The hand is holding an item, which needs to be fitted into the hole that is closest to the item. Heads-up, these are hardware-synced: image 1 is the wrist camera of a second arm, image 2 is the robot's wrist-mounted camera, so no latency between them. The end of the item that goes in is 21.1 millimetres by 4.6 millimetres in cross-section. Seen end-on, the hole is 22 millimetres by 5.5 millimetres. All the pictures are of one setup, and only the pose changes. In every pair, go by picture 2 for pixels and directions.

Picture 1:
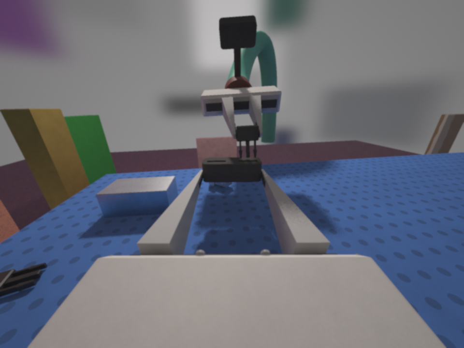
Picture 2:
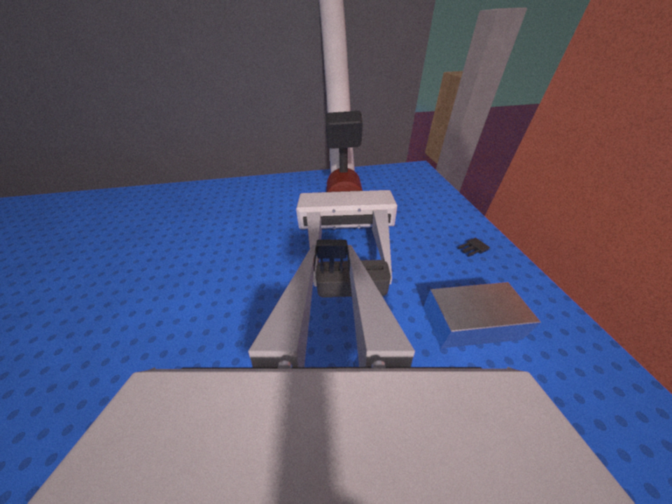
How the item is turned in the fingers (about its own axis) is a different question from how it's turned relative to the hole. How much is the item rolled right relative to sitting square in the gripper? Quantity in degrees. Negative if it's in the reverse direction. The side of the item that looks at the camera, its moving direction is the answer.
0
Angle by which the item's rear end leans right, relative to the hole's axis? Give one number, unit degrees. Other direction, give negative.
2
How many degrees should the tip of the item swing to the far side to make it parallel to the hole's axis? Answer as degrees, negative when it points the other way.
0
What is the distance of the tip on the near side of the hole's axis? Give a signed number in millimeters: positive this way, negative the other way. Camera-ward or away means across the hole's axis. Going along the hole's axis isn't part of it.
6.1
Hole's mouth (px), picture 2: [332, 268]

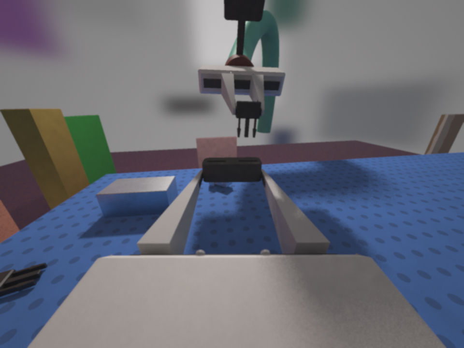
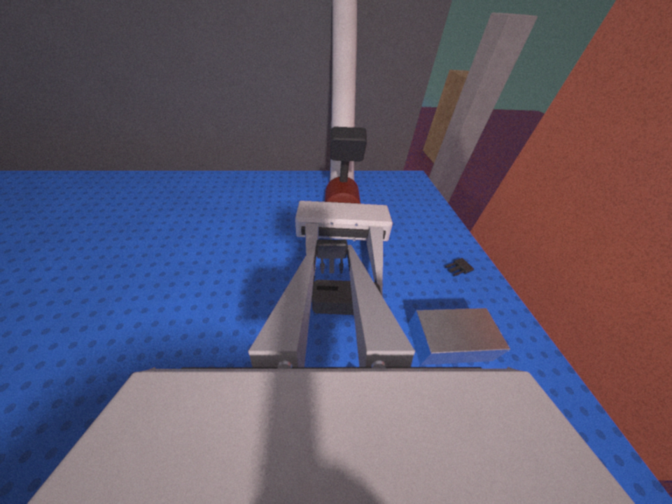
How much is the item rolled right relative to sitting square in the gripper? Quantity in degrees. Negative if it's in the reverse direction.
0
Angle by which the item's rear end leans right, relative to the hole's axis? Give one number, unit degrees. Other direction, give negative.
-3
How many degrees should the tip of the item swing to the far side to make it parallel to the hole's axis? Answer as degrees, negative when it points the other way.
3
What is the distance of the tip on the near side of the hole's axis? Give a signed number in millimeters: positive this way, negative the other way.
1.0
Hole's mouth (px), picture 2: [327, 288]

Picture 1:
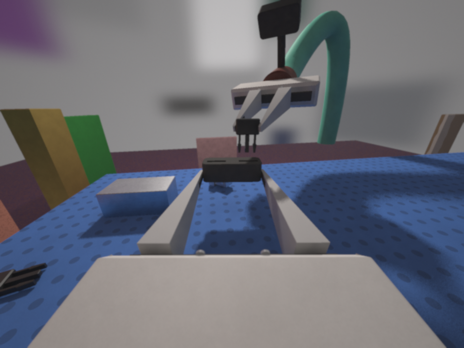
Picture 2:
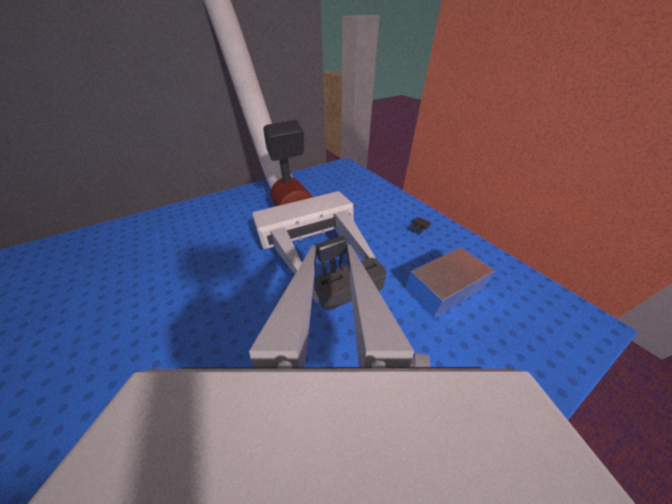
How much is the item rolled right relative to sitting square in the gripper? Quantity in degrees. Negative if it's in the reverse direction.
25
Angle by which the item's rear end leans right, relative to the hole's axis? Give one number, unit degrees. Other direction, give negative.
-1
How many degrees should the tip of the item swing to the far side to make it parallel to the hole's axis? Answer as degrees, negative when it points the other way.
0
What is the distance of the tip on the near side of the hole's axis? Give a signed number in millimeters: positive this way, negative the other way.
-0.8
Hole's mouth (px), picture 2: [331, 279]

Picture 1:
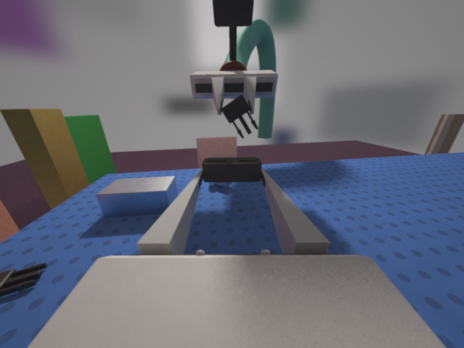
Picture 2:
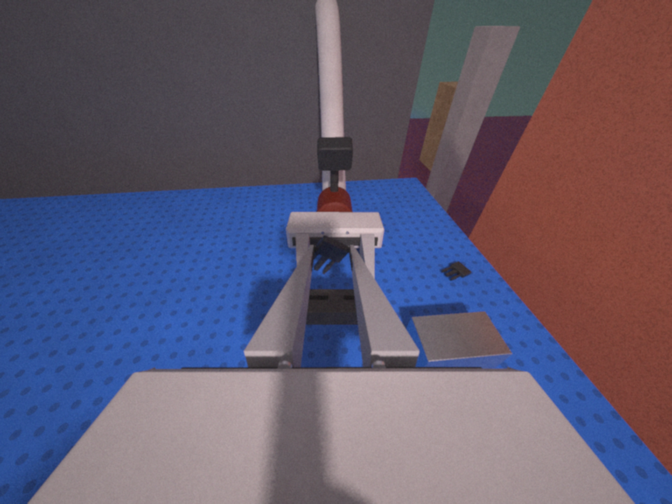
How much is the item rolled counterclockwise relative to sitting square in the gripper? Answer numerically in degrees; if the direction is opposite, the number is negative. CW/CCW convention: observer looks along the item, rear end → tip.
0
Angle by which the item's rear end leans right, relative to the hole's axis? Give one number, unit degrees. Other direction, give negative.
32
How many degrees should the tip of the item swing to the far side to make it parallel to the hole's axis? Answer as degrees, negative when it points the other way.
-4
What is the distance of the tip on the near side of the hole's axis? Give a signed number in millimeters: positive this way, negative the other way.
-7.9
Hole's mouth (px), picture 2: [316, 297]
